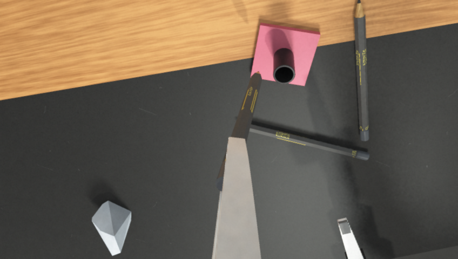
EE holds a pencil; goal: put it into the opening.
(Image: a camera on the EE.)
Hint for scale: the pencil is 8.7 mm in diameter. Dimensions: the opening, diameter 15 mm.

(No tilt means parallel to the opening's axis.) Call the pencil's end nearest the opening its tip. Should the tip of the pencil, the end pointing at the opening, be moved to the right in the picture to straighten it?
No

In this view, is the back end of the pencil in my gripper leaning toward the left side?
Yes

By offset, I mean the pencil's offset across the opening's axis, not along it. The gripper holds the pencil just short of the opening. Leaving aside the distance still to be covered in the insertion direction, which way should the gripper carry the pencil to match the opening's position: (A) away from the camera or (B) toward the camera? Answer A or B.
A

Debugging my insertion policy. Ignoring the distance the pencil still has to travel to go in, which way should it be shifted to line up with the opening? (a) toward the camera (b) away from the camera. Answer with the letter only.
b

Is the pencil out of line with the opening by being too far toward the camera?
Yes

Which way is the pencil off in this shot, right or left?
It's off to the left.

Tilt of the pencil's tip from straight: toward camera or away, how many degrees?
Away, 11°

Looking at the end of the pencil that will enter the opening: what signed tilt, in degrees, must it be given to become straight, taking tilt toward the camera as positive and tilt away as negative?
11°
